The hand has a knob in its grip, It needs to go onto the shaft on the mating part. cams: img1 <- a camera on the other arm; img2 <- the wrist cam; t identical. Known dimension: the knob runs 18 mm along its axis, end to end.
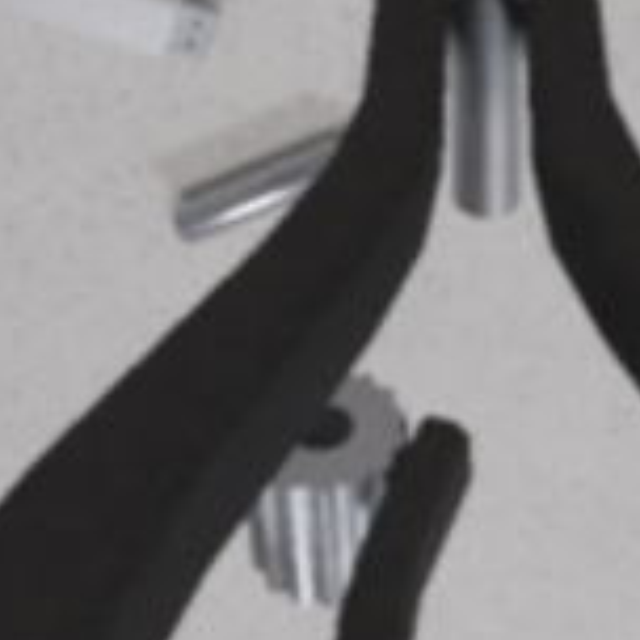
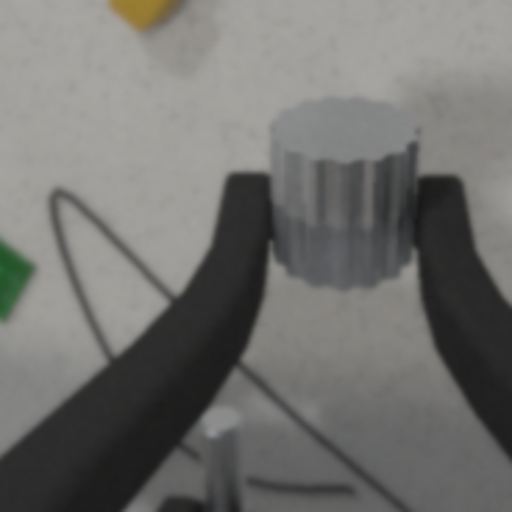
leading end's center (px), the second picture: [343, 250]
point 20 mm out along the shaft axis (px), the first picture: [486, 362]
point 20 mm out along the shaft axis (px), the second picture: [214, 307]
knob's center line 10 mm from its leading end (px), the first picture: [327, 493]
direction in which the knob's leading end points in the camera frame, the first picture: [0.00, -0.84, -0.54]
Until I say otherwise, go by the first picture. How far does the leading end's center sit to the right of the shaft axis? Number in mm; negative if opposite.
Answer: -17
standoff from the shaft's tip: 32 mm
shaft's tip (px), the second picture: [220, 418]
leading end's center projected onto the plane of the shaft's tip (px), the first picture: [303, 187]
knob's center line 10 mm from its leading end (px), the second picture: [344, 182]
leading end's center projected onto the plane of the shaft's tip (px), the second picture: [340, 434]
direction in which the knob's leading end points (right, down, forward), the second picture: [-0.01, 0.86, 0.50]
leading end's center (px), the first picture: [322, 427]
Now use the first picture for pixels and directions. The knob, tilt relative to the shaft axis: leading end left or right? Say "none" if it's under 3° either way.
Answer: none
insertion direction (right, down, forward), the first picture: [0.00, -0.84, -0.54]
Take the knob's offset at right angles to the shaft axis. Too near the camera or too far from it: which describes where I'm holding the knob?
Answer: Too far from it.
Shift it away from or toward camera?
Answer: Toward
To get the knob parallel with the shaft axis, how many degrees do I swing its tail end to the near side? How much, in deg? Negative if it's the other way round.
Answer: 0
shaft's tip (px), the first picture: [486, 203]
